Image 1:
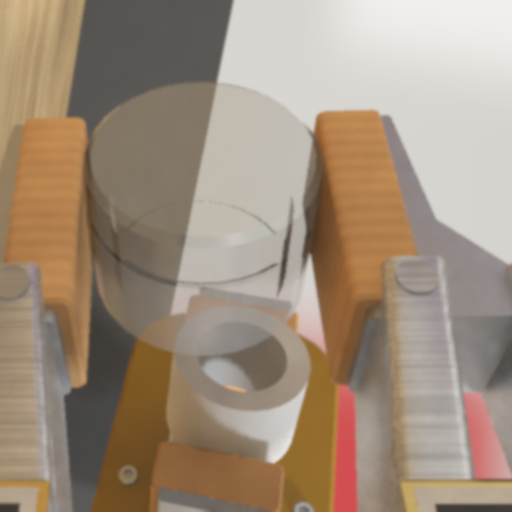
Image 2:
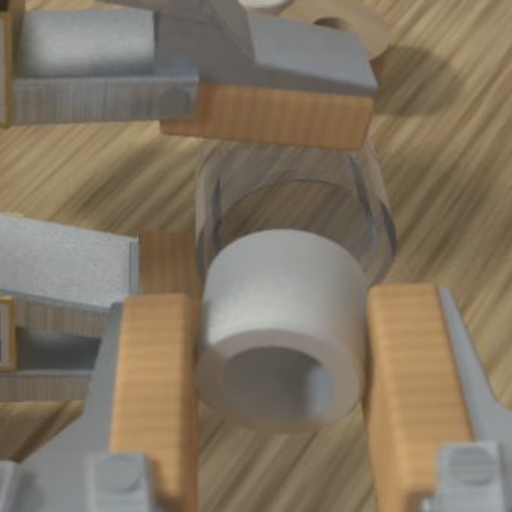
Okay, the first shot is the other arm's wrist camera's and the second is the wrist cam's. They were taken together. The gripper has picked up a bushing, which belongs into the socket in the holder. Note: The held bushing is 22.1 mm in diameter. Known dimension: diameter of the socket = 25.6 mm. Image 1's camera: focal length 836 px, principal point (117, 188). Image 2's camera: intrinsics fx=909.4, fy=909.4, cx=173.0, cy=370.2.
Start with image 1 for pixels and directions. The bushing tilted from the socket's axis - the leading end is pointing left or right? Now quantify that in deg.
Right, 4.5°

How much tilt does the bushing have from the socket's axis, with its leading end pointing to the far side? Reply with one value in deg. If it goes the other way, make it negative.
+8.3

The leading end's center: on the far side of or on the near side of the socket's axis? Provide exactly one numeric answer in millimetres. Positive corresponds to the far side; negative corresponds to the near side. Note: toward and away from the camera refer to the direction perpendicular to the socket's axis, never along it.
-3.6

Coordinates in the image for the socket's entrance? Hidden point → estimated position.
(199, 267)

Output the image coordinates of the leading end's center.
(241, 355)

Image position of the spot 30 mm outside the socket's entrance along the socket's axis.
(197, 374)

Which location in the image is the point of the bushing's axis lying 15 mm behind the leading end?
(230, 412)

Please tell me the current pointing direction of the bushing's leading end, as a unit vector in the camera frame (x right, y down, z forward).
[0.04, -0.79, -0.61]

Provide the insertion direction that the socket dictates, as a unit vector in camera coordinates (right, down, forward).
[-0.06, -0.70, -0.71]

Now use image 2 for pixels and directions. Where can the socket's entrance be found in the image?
(295, 254)

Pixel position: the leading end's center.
(285, 290)

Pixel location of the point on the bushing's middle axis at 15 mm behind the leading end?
(276, 373)

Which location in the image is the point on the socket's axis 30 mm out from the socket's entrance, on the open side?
(314, 394)

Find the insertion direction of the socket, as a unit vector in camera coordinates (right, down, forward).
[0.01, -0.71, 0.70]

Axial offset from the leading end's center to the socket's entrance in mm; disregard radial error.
17.4 mm

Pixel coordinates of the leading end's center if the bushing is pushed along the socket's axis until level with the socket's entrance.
(277, 215)

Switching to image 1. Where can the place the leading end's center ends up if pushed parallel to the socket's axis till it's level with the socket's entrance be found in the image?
(247, 289)
